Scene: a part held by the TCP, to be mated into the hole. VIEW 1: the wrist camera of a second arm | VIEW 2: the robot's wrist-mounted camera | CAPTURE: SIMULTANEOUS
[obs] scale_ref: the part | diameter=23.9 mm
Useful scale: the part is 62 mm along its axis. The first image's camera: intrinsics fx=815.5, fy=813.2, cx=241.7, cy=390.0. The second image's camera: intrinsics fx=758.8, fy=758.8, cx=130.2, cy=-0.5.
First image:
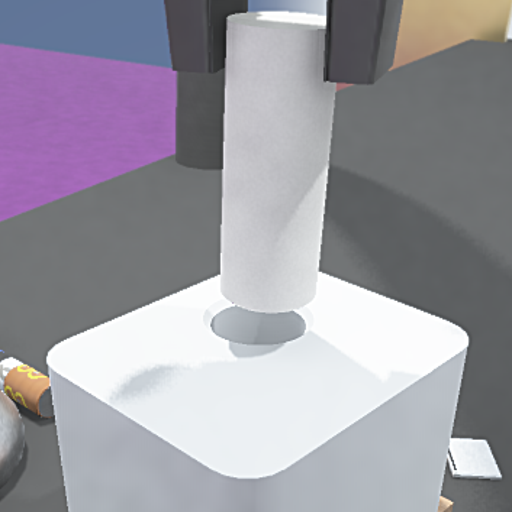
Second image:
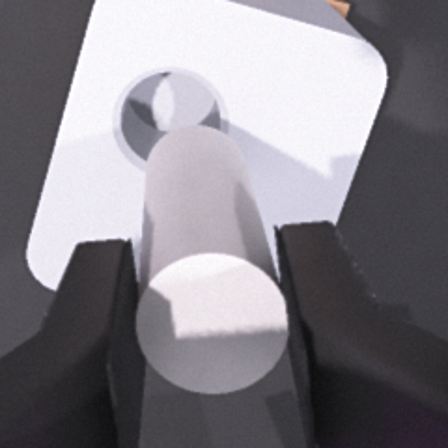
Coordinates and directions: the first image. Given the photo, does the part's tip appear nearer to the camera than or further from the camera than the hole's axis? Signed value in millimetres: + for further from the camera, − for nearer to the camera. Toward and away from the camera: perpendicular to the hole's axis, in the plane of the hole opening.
-10

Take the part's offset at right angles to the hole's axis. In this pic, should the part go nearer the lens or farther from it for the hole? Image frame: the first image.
Farther

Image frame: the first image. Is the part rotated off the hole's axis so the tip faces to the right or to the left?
Left
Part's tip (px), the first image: (267, 293)
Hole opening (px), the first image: (258, 317)
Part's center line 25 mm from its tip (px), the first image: (273, 195)
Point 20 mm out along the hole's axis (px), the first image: (259, 247)
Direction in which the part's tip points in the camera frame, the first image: [-0.04, 0.85, 0.53]
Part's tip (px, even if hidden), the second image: (195, 171)
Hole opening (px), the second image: (170, 123)
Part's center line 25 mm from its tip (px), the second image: (200, 218)
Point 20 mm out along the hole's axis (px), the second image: (168, 153)
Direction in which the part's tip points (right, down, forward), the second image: [0.04, -0.16, 0.99]
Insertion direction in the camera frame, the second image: [0.06, -0.19, 0.98]
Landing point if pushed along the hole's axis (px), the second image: (194, 152)
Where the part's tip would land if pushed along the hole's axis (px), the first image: (266, 335)

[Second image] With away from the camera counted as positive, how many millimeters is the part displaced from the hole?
8 mm
